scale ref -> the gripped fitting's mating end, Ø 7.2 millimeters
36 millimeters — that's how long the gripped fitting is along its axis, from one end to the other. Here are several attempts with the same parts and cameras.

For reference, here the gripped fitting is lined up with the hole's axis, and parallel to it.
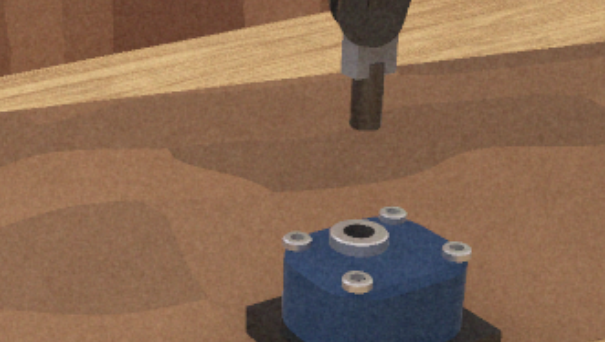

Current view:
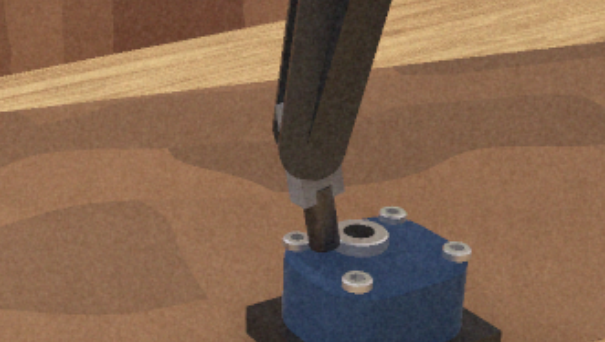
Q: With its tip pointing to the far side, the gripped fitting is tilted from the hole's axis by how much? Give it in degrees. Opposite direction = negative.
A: 3
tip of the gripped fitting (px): [324, 244]
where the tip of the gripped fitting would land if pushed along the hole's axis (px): [324, 247]
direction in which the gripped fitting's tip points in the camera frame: [0.17, 0.89, 0.42]

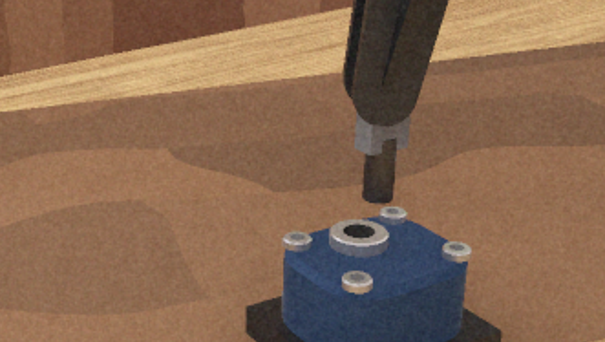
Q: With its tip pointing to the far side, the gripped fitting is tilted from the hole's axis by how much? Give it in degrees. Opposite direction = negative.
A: -1
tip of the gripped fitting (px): [377, 198]
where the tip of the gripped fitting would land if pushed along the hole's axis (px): [375, 230]
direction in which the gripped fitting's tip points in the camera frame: [-0.01, 0.93, 0.37]

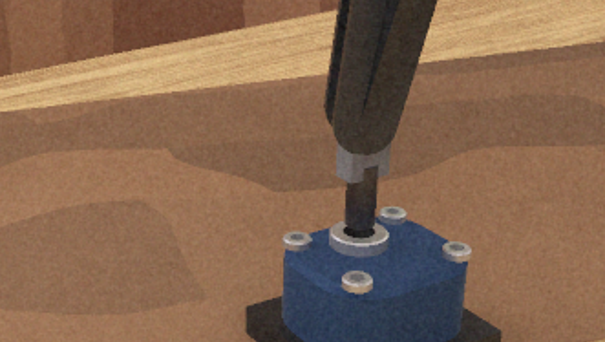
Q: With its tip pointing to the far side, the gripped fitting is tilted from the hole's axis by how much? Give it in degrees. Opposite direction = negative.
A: 0
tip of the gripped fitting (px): [359, 223]
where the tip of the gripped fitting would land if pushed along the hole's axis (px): [359, 231]
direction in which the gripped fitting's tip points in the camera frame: [0.00, 0.92, 0.39]
